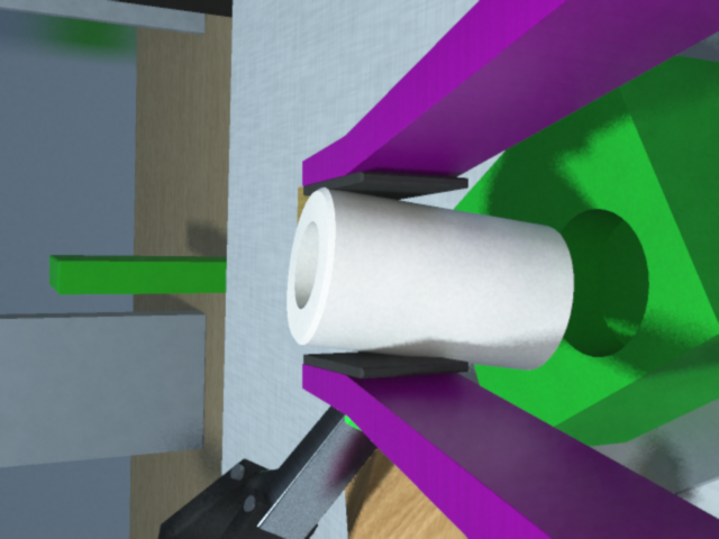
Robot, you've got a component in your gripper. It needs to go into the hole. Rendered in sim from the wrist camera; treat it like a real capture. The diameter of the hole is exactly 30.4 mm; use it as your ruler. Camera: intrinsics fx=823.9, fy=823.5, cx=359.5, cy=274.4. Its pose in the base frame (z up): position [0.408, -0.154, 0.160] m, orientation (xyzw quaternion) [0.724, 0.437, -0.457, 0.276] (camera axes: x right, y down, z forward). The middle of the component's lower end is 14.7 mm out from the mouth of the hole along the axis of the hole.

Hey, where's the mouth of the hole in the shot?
(593, 282)

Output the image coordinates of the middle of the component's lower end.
(532, 297)

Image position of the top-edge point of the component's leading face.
(540, 225)

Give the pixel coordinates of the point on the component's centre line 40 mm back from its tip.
(340, 270)

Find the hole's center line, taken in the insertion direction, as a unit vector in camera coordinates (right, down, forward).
[0.90, 0.00, 0.43]

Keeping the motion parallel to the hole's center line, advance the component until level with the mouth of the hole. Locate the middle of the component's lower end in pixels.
(590, 296)

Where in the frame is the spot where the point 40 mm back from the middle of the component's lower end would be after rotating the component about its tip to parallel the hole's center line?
(349, 300)

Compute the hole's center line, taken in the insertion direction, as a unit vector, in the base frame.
[0.00, 0.00, -1.00]

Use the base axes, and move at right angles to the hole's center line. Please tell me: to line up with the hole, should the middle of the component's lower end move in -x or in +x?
-x

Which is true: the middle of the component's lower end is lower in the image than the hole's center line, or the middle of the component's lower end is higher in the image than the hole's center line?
Lower

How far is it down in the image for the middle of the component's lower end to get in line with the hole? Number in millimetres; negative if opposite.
-2.8

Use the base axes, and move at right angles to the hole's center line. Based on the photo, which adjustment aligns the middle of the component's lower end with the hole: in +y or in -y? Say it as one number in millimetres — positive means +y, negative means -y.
2.2

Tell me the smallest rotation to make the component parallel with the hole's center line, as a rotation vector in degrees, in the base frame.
[-3, 10, 0]

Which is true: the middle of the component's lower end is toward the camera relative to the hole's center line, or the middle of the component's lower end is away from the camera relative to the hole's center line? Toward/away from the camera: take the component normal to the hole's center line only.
Away

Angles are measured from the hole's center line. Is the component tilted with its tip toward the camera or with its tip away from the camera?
It's tilted 7° with its tip toward the camera.

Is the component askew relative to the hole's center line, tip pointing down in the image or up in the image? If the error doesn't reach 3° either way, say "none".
Down

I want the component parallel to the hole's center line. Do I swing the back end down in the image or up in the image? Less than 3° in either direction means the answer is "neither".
Down
